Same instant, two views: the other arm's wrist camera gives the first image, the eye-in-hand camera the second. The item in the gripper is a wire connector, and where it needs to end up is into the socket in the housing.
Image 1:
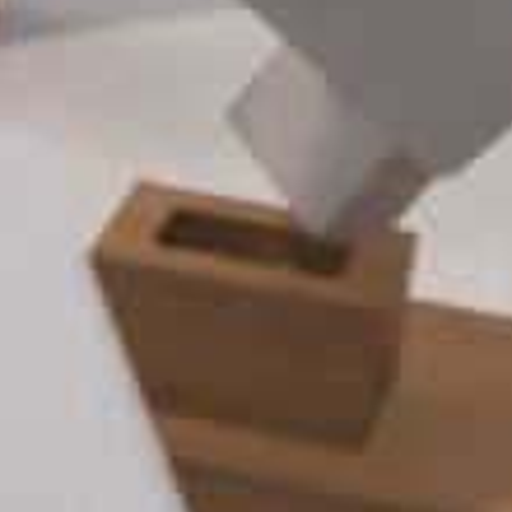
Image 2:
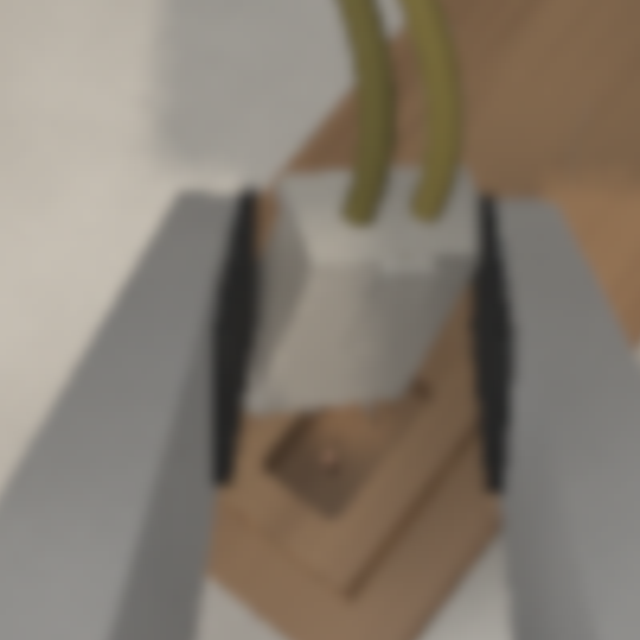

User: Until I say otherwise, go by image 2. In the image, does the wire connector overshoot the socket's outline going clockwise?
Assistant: Yes.
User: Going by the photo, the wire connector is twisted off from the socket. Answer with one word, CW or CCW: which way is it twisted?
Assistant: CW
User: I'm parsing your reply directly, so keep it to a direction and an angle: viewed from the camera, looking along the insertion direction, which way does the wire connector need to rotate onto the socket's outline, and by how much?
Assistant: counterclockwise 36.2°
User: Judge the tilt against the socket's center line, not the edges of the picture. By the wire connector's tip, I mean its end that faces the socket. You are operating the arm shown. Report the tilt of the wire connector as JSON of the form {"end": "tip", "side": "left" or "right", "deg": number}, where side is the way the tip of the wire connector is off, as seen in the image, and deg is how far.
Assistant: {"end": "tip", "side": "left", "deg": 20.1}
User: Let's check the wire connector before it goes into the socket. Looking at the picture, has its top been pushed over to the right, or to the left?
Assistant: Right
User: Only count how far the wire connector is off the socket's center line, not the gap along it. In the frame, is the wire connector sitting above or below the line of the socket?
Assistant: Above
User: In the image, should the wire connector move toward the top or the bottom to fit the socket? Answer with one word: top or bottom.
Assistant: bottom
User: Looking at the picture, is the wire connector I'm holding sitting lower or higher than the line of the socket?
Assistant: higher
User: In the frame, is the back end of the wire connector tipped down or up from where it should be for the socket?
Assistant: up
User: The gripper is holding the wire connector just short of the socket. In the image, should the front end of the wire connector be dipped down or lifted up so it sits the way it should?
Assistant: up
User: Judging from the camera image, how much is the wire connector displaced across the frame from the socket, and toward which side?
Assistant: 2.7 mm toward the left
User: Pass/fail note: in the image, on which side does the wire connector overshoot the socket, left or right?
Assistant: Left
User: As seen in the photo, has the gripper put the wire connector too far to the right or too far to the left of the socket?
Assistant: It has put it too far to the left.
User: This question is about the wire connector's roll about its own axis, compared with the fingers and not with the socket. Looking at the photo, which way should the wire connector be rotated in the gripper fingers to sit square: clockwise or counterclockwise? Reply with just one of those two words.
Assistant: clockwise
